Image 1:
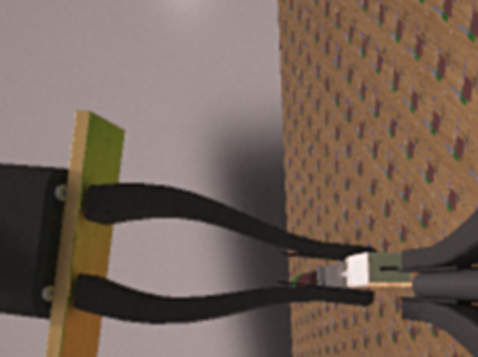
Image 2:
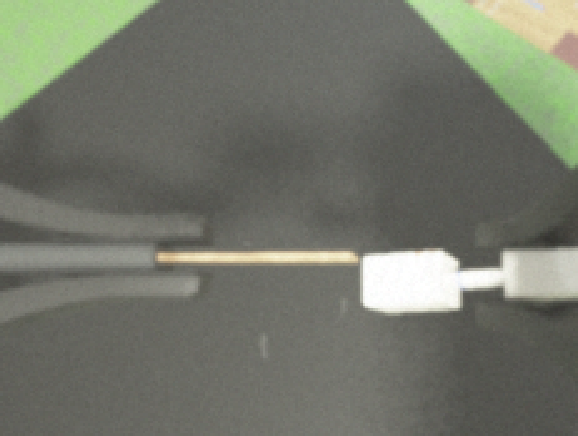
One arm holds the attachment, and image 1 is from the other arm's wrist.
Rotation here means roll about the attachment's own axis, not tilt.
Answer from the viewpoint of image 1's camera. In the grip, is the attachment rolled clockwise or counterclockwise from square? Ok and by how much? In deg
counterclockwise, 8 degrees
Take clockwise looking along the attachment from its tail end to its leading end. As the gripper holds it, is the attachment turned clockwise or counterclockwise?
clockwise
